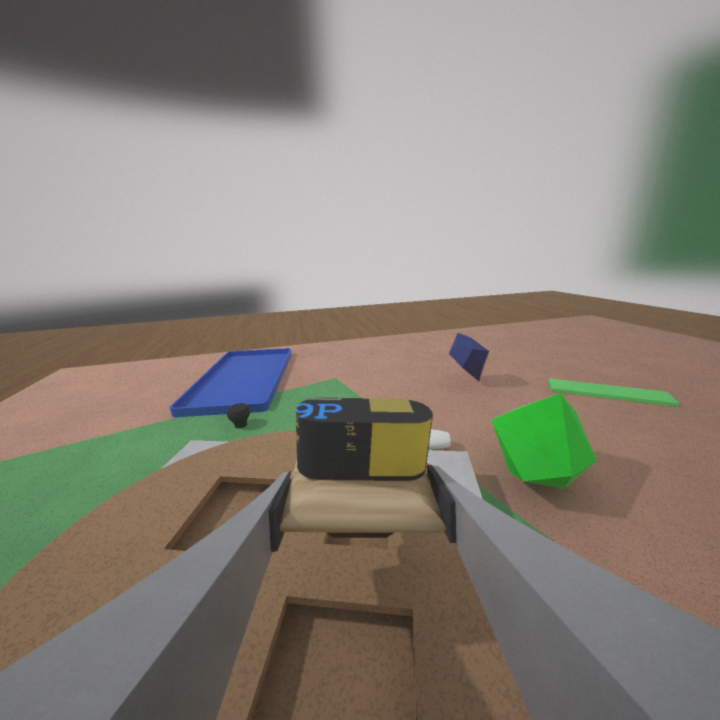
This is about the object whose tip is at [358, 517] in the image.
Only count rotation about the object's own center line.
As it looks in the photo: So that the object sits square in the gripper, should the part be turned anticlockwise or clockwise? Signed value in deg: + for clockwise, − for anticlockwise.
1

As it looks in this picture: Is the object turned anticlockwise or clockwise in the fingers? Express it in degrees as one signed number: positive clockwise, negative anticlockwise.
-1
